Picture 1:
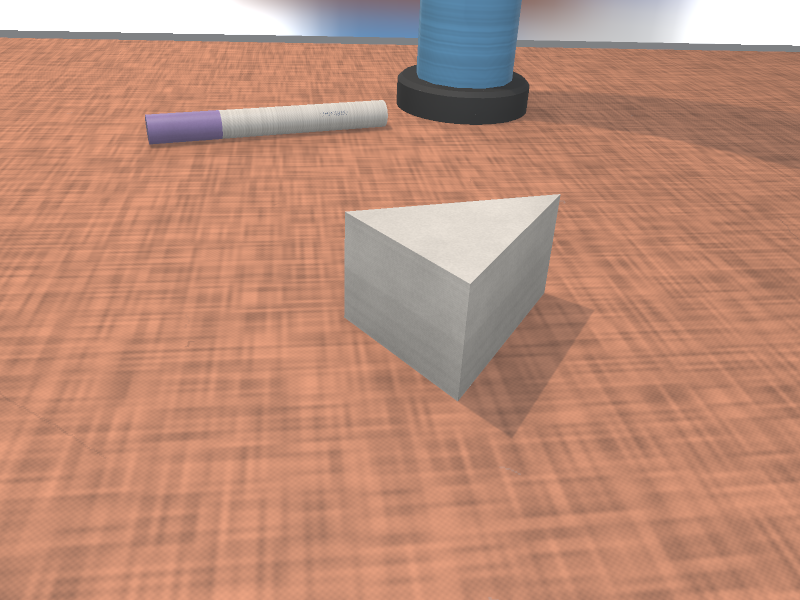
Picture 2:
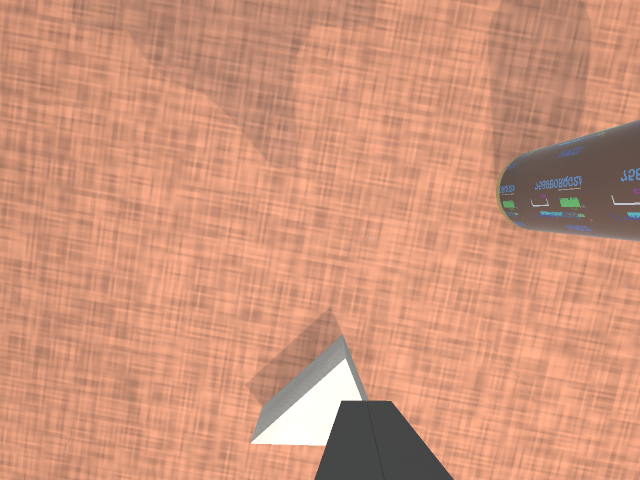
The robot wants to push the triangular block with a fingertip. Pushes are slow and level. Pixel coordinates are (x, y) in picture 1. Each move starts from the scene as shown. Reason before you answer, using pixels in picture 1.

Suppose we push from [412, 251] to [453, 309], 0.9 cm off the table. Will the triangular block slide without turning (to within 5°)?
Center of mass: [455, 281]
Looking along the push, its line passes 0.1 cm left of the center of mass.
That leaves almost no lever to turn it.
Answer: Yes.

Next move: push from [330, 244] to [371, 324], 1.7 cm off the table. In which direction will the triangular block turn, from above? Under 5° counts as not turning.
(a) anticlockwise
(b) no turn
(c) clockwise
Center of mass: [455, 281]
Looking along the push, its line passes 3.3 cm right of the center of mass.
Pushing on the right turns it counterclockwise.
Answer: a

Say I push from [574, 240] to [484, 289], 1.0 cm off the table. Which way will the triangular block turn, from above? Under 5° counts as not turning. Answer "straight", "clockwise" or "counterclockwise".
Center of mass: [455, 281]
The line of the push goes through the center of mass.
The fingertip meets that side 60° from head-on, so it slides along it, and the force ends up left of the center of mass.
That turns it clockwise.
Answer: clockwise
